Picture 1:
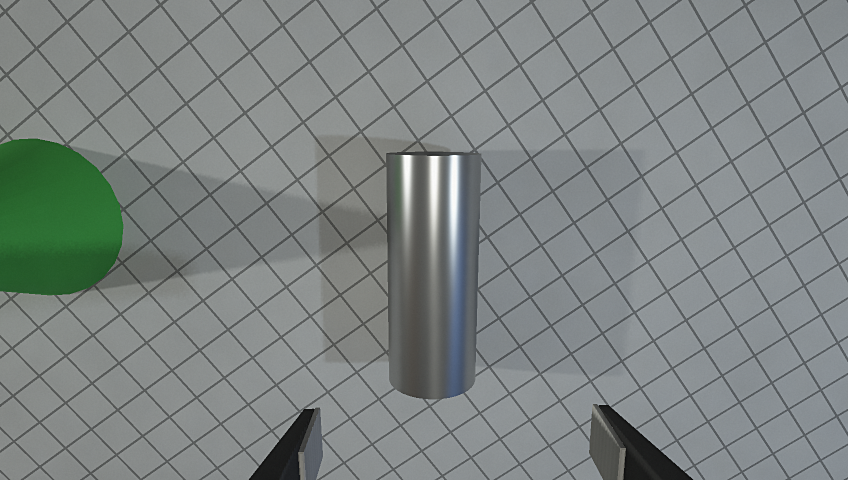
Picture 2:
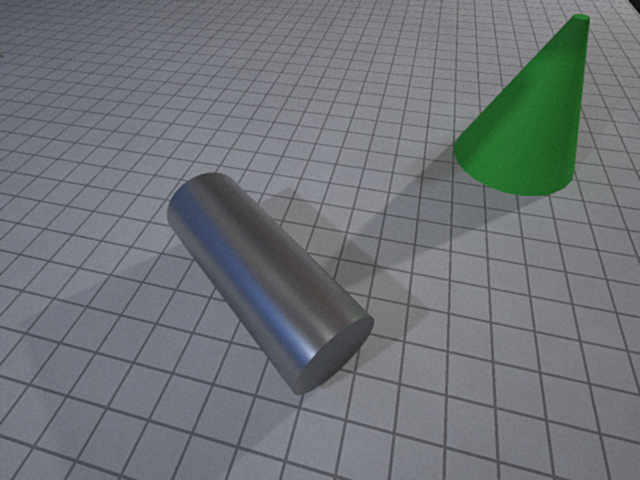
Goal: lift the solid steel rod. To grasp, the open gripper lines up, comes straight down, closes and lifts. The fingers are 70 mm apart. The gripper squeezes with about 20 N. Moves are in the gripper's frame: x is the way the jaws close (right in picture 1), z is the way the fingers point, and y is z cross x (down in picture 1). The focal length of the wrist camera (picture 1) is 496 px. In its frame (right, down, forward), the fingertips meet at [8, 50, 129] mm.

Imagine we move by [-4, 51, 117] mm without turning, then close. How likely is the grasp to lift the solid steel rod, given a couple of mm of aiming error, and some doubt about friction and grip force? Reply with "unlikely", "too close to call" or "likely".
unlikely

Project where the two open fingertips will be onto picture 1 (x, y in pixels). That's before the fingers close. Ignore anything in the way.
[364, 386] and [500, 384]
